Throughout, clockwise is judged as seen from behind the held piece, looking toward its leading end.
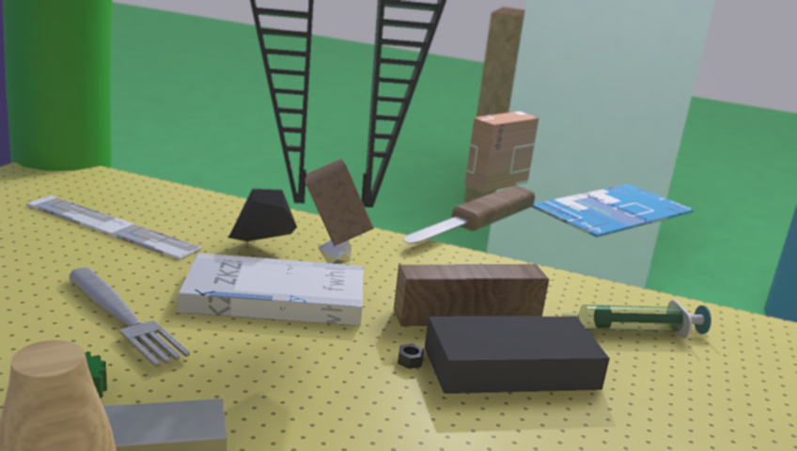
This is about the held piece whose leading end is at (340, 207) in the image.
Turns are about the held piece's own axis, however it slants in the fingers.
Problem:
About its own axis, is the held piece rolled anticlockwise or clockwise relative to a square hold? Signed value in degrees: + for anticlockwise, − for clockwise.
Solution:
-27
